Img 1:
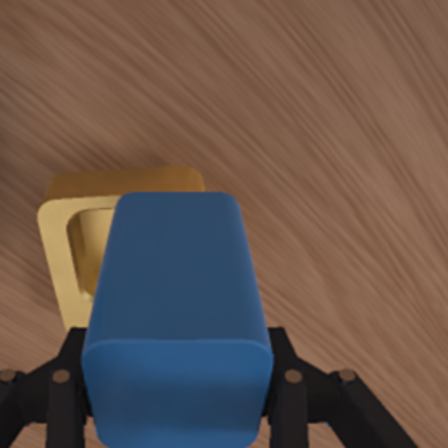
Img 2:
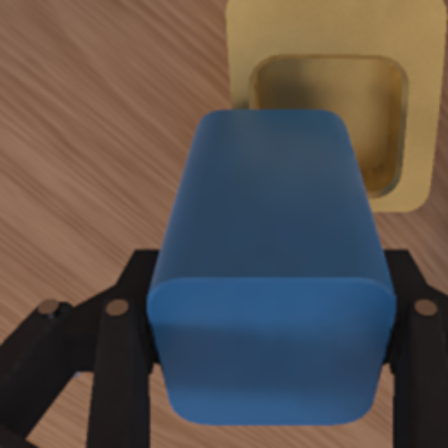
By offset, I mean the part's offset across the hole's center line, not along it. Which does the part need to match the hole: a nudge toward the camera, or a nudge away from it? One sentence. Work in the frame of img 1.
It needs a nudge away from the camera.

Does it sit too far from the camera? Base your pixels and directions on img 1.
No.

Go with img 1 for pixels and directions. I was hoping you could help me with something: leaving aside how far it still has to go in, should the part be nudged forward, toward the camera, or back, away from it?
back

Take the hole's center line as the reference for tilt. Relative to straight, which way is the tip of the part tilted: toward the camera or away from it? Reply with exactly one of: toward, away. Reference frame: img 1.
away

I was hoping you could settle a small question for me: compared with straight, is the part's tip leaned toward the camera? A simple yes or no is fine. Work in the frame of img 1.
No

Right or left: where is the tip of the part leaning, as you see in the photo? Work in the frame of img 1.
right

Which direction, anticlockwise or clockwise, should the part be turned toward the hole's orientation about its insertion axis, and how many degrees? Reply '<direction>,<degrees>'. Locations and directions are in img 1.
anticlockwise,2

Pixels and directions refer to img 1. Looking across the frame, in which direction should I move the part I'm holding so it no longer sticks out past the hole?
To the left.
